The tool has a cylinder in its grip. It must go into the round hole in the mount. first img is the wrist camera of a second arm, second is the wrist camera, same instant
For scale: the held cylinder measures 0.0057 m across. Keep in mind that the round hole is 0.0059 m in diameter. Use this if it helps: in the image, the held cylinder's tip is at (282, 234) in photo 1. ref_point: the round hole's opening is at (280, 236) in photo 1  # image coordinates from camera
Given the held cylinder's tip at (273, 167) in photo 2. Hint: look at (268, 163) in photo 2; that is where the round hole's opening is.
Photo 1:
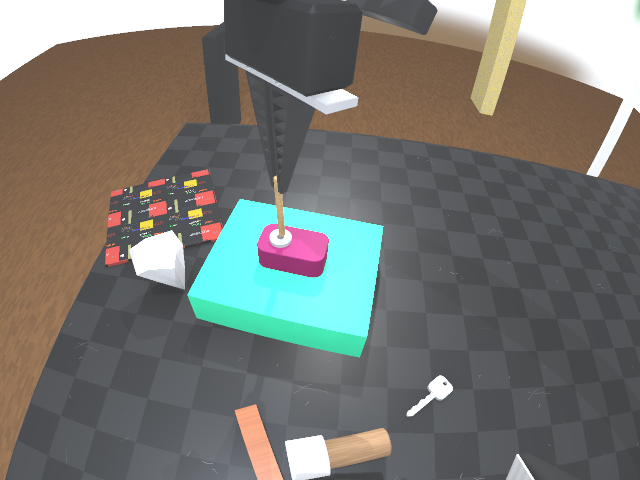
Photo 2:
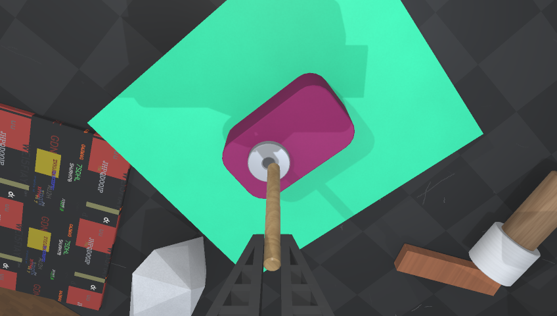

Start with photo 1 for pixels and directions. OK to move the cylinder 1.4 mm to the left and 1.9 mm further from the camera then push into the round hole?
No. Swing the cylinder's tail end 2.5° to the right, pivoting on its tip. Then make that move, and guide it straight in.
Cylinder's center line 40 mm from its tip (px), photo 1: (279, 200)
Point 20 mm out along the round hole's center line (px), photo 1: (280, 220)
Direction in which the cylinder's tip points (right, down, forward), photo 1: [-0.02, 0.66, 0.75]
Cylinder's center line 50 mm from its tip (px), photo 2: (272, 238)
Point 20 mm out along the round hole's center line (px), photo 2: (267, 184)
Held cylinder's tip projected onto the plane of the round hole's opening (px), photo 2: (273, 163)
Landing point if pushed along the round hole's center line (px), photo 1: (282, 238)
